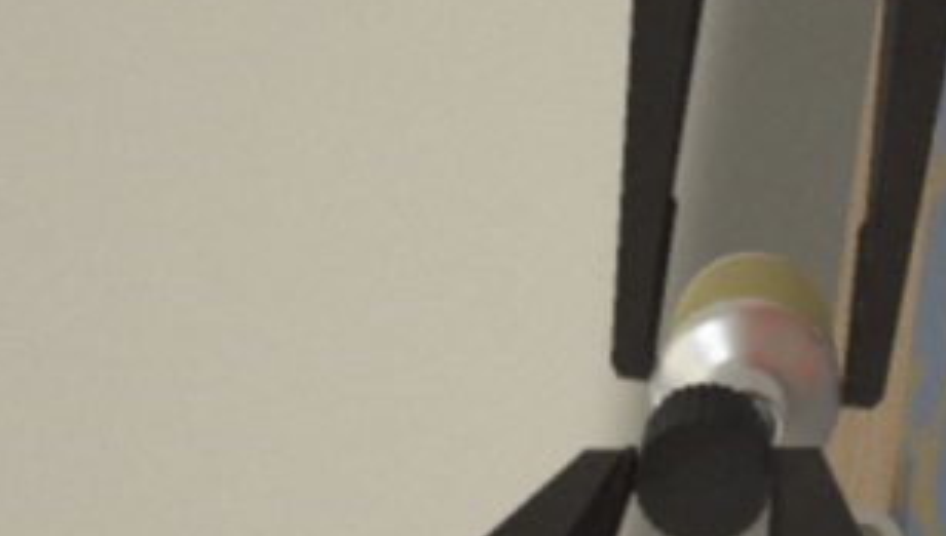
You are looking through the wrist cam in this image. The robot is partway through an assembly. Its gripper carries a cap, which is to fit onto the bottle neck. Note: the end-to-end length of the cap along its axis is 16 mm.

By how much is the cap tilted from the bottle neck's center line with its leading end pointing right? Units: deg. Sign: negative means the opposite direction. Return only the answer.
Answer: -2
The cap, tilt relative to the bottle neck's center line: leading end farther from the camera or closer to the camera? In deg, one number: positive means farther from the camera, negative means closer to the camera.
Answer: 1
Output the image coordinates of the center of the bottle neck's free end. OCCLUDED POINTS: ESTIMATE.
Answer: [742, 429]
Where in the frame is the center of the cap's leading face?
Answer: [706, 440]
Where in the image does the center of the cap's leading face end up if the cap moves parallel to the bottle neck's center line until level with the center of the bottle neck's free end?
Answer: [709, 425]
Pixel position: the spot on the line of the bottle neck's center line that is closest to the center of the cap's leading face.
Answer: [740, 444]
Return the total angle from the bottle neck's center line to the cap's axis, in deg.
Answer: 2
